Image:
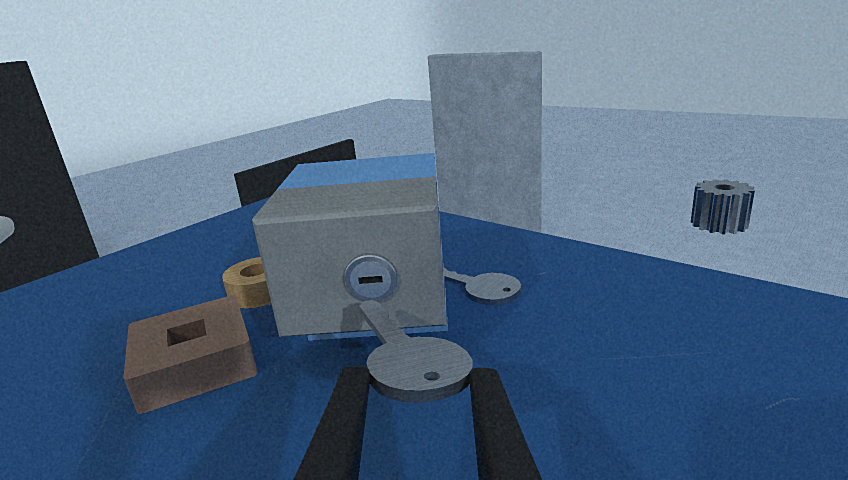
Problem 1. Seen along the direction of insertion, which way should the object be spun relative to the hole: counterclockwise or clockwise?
It should be spun counterclockwise.
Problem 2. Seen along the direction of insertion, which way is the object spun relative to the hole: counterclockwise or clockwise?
It's spun clockwise.
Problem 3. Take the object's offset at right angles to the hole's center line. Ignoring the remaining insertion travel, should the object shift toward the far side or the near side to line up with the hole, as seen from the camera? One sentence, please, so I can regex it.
It should shift toward the near side.
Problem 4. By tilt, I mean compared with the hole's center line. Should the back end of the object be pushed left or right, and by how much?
Left, 21°
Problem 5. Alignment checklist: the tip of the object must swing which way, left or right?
right
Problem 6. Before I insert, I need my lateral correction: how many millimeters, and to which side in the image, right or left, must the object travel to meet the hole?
0.9 mm, left
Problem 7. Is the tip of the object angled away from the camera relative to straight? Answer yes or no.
yes
